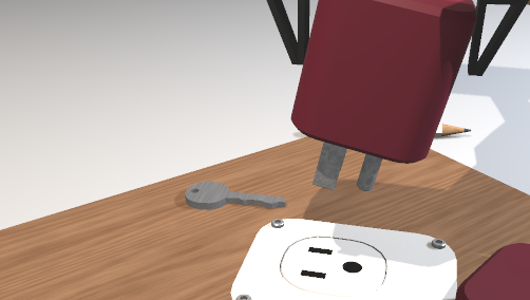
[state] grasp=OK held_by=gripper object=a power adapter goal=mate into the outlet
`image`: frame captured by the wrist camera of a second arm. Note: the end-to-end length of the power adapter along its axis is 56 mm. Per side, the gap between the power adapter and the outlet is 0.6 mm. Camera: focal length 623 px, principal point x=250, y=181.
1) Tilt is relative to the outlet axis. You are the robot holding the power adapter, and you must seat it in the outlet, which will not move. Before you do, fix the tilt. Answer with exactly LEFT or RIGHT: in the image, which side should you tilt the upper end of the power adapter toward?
LEFT
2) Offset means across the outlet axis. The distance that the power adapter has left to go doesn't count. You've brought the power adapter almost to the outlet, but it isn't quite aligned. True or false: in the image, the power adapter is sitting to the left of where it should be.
False
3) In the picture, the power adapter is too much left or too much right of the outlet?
Too much right
